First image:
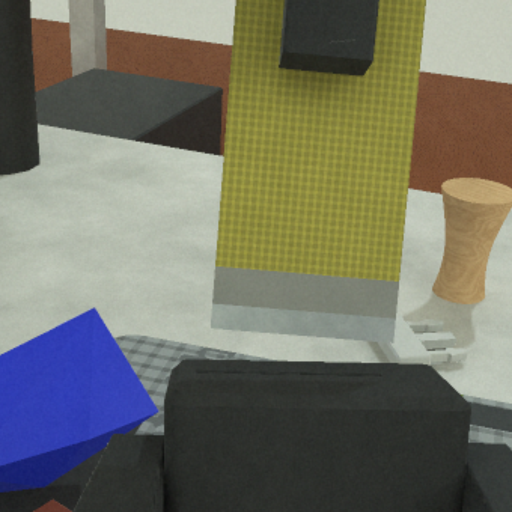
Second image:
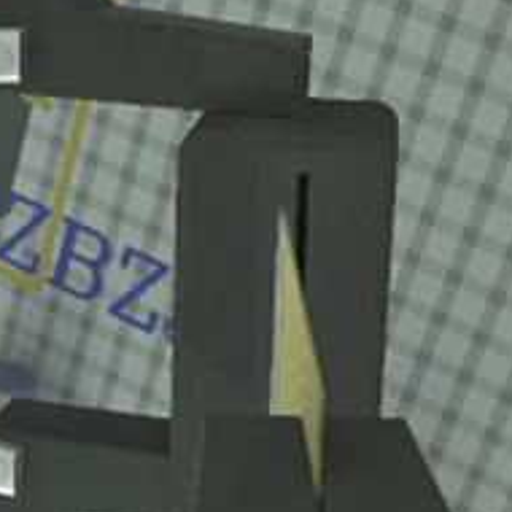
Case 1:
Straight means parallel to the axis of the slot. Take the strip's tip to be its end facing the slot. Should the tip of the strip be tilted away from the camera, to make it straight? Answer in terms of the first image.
Yes
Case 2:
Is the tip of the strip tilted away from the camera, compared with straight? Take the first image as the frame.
No
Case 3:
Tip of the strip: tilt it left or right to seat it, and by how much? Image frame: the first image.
Right by 3°
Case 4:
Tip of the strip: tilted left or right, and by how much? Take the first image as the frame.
Left by 3°
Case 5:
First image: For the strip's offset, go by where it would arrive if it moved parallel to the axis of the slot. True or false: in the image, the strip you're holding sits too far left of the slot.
False
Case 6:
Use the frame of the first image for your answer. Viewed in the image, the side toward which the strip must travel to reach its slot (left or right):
Left
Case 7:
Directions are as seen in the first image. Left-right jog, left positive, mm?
2.1 mm
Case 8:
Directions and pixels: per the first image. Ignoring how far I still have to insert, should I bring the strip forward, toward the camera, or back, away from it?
I should bring it back.
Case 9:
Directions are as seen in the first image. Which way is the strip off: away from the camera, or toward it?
toward
